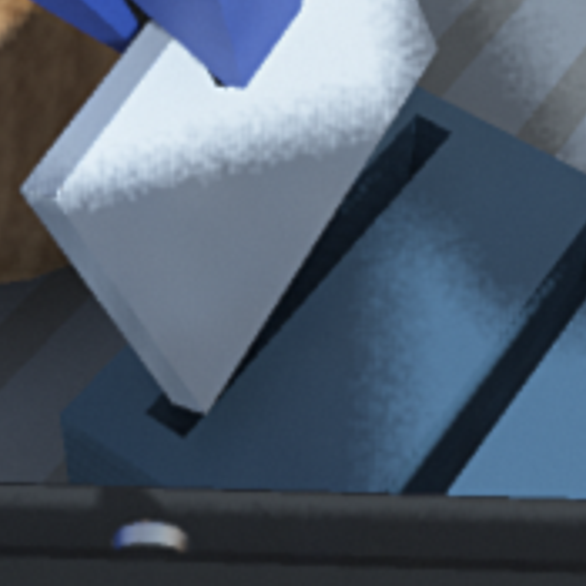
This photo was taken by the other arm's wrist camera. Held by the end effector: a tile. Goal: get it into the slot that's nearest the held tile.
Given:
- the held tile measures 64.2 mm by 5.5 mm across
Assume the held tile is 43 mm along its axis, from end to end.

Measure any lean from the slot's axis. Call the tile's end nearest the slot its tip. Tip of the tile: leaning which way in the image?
Right

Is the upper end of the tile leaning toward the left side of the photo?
Yes

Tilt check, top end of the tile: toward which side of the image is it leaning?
Left

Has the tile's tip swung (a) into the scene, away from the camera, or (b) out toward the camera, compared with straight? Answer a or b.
b

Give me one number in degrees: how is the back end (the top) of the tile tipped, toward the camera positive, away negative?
-2°

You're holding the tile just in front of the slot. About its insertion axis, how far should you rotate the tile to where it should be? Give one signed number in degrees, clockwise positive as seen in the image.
+4°

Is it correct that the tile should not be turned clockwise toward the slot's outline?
No
